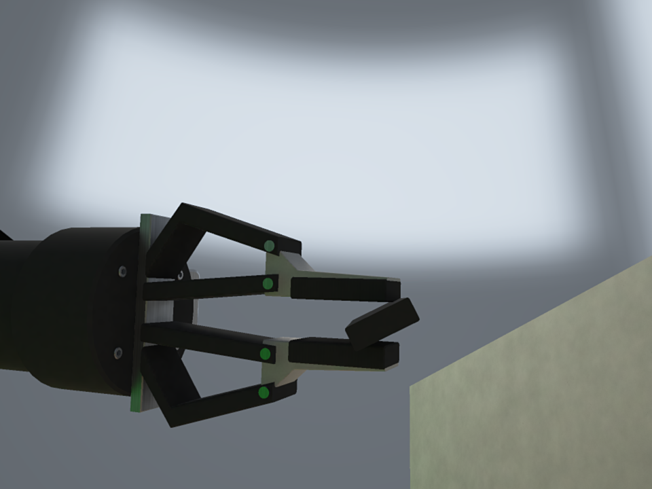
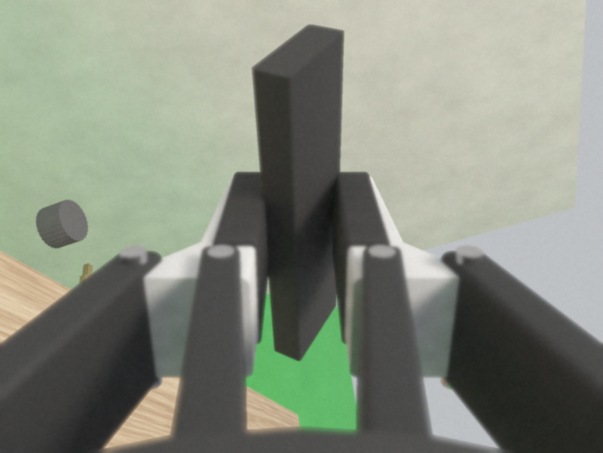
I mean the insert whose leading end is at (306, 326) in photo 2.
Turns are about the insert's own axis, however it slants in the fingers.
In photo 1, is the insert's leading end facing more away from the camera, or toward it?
Toward
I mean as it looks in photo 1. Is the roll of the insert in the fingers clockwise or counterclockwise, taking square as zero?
Counterclockwise
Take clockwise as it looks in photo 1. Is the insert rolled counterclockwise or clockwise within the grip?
Counterclockwise
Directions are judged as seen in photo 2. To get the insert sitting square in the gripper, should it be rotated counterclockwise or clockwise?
Counterclockwise
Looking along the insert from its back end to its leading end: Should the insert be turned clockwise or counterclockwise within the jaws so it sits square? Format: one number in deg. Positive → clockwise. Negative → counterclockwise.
-28
